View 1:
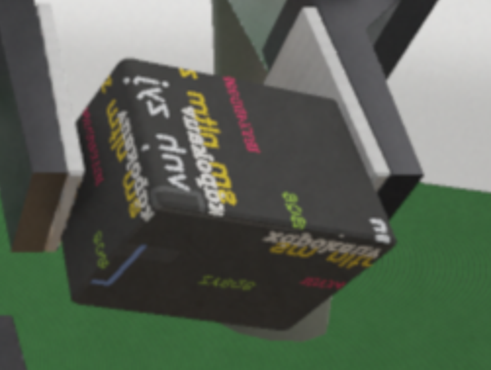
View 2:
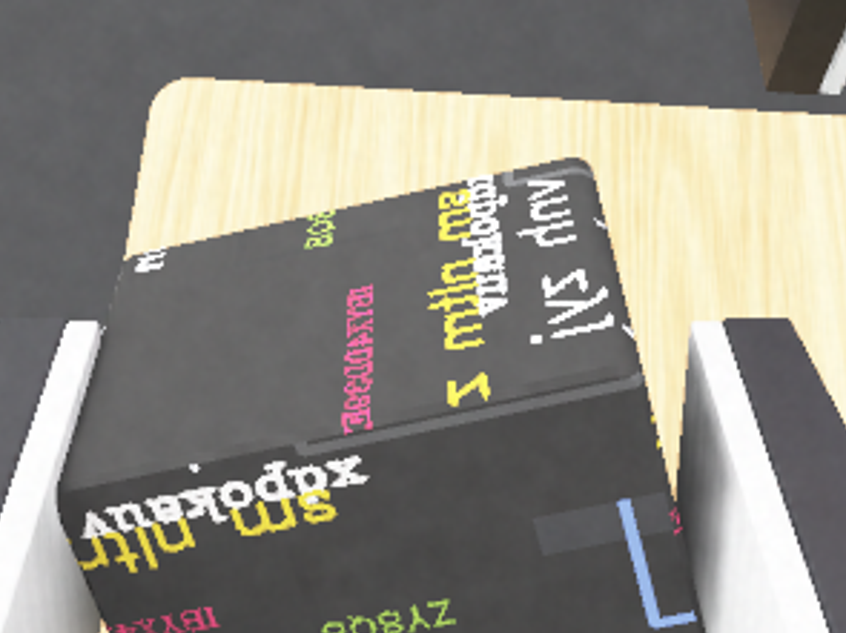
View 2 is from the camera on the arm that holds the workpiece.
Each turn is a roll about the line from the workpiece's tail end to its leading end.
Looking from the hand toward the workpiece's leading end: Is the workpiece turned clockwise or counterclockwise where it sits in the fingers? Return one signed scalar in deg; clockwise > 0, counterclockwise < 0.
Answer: -14.5
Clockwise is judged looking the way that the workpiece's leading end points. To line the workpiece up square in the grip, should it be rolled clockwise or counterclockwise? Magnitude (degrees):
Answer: 14.5° clockwise
